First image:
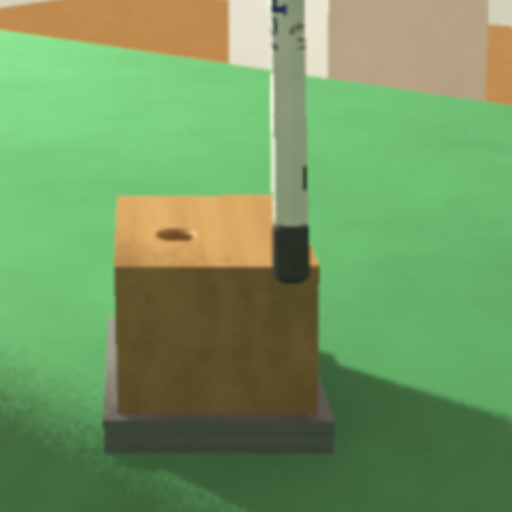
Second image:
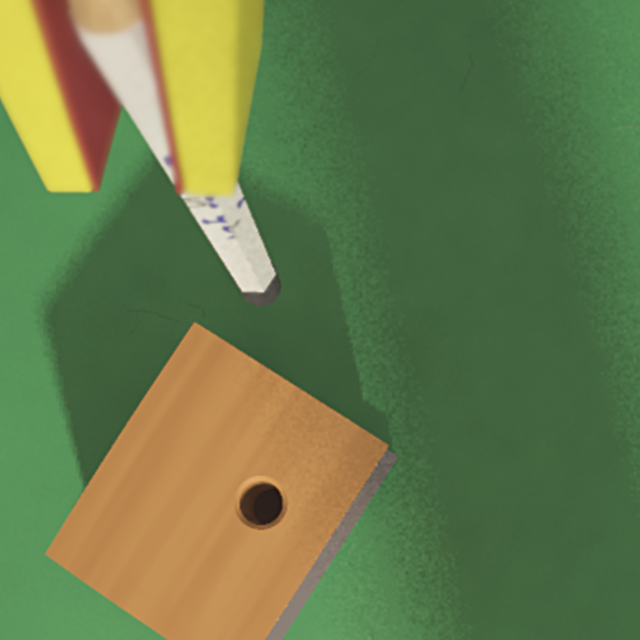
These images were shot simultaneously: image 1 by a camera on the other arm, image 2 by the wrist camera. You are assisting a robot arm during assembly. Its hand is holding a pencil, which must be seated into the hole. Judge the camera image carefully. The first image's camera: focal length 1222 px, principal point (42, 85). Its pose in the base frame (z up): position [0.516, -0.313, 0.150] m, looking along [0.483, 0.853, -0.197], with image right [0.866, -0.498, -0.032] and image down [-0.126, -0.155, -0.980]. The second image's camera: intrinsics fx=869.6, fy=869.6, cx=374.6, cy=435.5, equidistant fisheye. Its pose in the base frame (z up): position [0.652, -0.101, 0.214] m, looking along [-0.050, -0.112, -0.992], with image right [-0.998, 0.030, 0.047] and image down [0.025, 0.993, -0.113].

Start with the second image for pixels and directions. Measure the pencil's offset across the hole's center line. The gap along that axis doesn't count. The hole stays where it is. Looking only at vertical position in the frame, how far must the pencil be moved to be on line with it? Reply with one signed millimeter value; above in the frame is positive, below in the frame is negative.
-38 mm

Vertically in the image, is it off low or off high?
High

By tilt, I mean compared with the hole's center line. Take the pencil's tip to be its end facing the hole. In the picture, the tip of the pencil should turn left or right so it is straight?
left

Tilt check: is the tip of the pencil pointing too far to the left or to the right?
right

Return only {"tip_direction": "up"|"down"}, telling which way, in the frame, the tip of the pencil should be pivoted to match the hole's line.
{"tip_direction": "down"}

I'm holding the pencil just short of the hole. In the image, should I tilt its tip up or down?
Down

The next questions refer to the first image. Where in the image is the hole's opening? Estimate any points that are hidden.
(176, 234)

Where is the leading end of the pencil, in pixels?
(291, 280)

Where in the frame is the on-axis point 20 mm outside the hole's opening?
(175, 145)

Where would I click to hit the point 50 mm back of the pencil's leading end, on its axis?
(287, 16)

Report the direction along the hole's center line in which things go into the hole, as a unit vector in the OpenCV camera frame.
[0.03, 0.98, 0.20]

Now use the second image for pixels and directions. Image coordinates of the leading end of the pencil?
(261, 287)

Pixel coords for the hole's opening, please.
(260, 502)

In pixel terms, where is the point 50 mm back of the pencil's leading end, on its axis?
(216, 201)

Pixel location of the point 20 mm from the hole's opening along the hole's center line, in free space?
(249, 497)

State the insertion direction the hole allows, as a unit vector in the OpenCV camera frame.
[-0.05, 0.11, 0.99]

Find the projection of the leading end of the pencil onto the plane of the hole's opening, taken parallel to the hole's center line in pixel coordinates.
(262, 289)

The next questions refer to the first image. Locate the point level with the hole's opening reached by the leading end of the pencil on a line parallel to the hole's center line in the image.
(291, 286)

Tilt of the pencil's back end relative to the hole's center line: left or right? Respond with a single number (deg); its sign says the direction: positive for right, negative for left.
-1

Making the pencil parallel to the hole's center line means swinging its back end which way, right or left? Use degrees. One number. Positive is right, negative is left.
1
